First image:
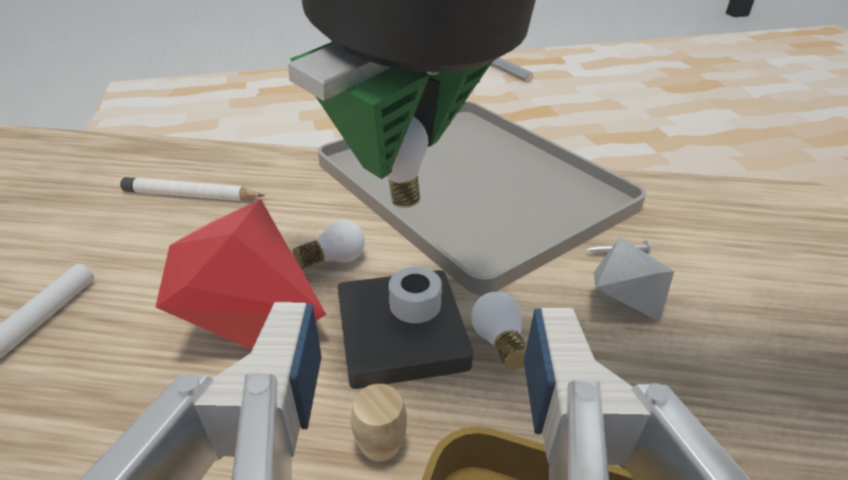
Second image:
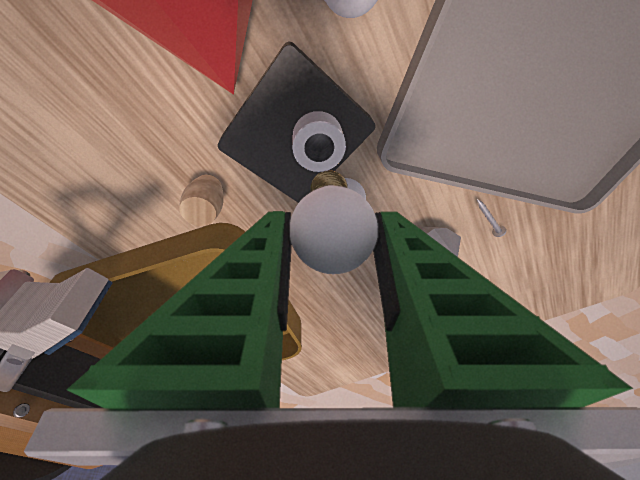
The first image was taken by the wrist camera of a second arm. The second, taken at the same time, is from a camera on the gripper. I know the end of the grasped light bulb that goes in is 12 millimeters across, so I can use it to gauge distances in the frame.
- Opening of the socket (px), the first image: (415, 283)
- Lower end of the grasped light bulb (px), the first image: (406, 200)
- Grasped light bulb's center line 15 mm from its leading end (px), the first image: (401, 167)
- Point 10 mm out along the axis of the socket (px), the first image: (415, 265)
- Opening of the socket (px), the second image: (319, 148)
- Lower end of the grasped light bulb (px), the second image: (328, 186)
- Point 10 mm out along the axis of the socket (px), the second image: (320, 158)
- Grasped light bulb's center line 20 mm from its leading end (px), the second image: (332, 218)
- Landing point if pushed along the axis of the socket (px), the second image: (320, 137)
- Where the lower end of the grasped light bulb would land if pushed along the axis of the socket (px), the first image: (407, 278)

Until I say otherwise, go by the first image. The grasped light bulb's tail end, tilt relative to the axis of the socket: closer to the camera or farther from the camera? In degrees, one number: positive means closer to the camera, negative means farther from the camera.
-1

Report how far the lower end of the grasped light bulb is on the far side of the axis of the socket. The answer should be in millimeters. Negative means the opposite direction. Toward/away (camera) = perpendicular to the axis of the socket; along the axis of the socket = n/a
3.4

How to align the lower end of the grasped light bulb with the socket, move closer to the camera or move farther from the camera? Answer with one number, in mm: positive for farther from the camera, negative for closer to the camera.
-3.4
